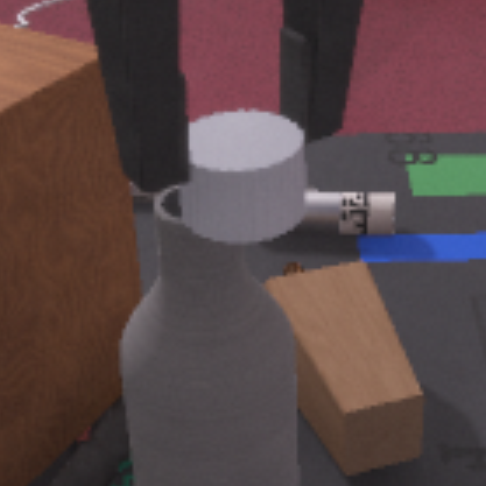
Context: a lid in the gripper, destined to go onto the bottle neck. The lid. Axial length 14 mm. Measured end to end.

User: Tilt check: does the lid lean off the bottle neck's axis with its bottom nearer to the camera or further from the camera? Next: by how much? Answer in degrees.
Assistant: Further, 1°
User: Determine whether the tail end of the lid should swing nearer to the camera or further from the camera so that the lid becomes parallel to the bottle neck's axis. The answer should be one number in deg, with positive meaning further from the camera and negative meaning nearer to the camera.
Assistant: 1
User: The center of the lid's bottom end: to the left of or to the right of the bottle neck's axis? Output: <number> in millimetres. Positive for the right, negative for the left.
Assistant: 8.2
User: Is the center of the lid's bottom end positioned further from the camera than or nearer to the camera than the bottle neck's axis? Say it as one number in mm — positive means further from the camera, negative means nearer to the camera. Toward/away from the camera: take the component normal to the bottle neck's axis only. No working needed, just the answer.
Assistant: -4.4
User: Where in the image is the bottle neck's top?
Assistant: (198, 201)
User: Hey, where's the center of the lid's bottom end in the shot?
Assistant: (244, 209)
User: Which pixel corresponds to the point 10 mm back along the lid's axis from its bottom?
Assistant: (241, 160)
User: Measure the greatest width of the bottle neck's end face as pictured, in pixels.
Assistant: 89 px
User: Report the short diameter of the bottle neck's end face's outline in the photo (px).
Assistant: 44 px
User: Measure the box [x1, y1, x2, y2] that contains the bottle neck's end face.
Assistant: [153, 179, 242, 224]
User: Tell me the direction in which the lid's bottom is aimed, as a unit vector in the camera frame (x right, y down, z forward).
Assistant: [0.00, 0.86, 0.51]
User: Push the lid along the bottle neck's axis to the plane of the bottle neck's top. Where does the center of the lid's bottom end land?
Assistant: (244, 211)
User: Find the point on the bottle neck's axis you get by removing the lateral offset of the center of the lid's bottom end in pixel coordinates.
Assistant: (198, 199)
